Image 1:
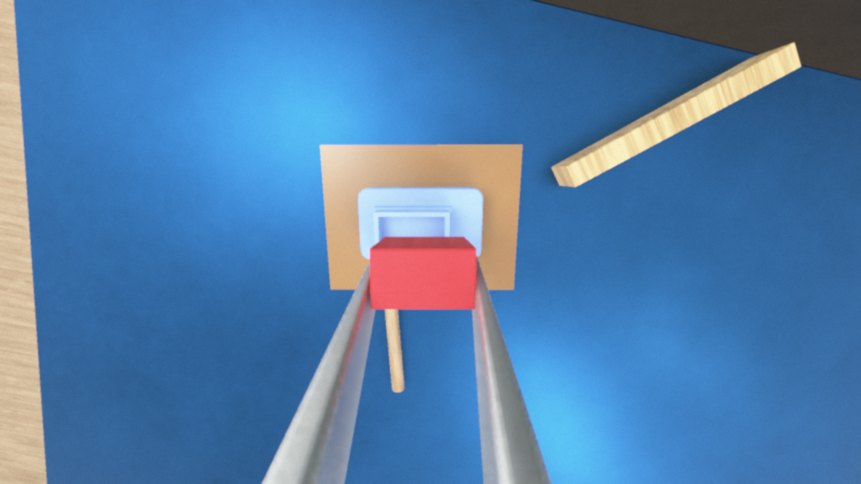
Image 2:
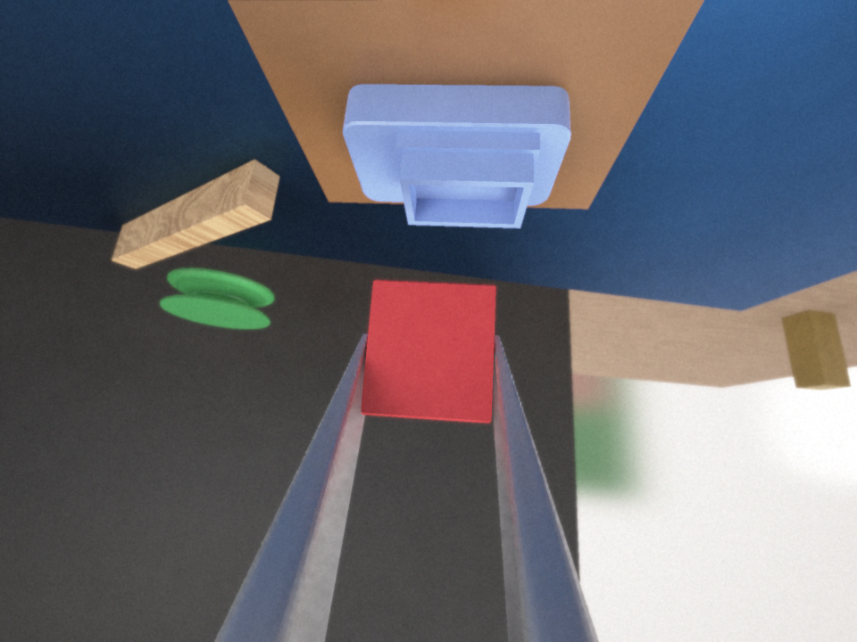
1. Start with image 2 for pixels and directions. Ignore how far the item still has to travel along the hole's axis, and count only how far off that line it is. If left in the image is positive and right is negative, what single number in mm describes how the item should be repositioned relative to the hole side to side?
-9.2 mm

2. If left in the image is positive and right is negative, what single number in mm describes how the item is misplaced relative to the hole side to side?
+9.2 mm

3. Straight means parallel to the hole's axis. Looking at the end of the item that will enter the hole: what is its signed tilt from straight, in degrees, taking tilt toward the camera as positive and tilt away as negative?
5.0°

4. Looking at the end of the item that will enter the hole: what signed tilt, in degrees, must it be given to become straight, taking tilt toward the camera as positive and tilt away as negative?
-5.0°

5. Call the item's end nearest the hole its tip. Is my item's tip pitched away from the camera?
No.

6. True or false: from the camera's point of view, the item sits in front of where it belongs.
True

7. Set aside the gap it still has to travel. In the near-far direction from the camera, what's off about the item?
It's too near the camera.

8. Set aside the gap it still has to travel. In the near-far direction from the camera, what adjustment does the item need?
Move it farther from the camera.
